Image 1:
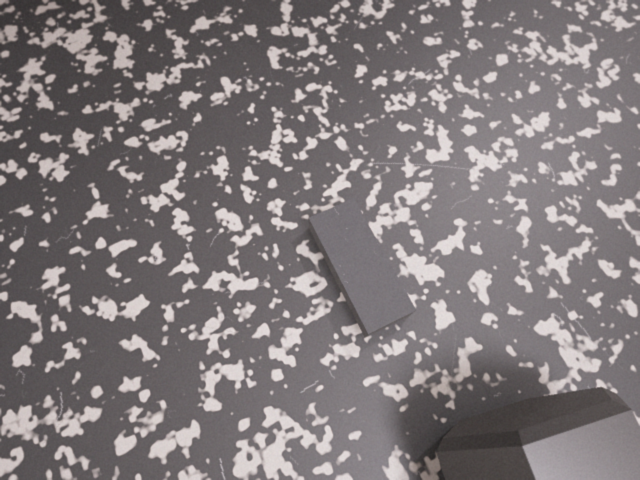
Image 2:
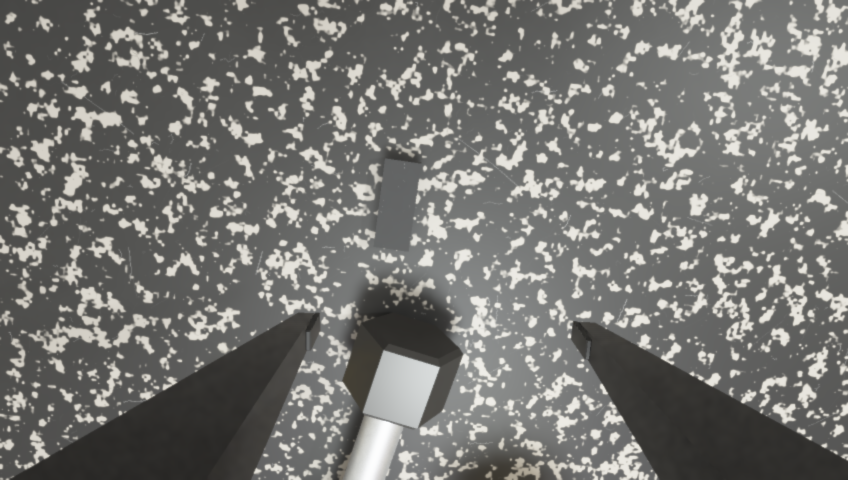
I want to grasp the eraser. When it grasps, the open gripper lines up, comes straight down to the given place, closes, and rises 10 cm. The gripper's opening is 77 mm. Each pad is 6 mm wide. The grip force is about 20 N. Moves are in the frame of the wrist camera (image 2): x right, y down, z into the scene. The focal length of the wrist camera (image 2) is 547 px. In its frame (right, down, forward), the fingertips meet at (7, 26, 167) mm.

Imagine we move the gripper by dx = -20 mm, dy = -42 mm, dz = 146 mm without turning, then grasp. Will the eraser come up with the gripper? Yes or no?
Yes
